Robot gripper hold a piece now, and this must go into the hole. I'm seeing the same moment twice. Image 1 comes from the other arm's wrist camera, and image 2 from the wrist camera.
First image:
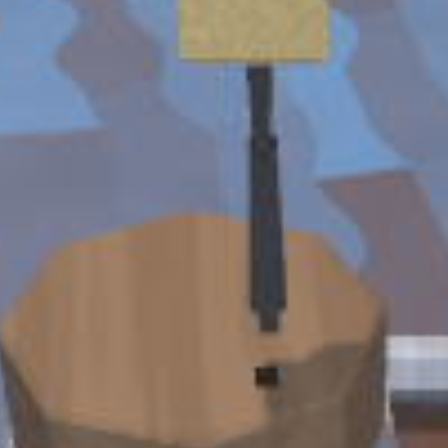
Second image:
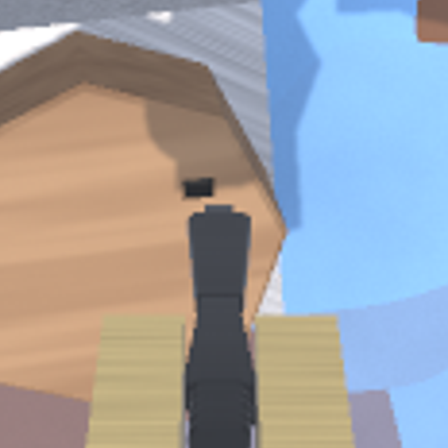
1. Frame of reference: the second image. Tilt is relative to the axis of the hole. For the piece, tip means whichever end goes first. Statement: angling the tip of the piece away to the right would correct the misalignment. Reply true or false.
false

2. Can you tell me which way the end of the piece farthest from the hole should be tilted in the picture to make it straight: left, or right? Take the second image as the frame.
Right

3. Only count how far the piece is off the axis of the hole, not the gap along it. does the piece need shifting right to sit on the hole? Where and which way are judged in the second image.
no

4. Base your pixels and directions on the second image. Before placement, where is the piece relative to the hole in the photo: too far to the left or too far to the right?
It's too far to the right.
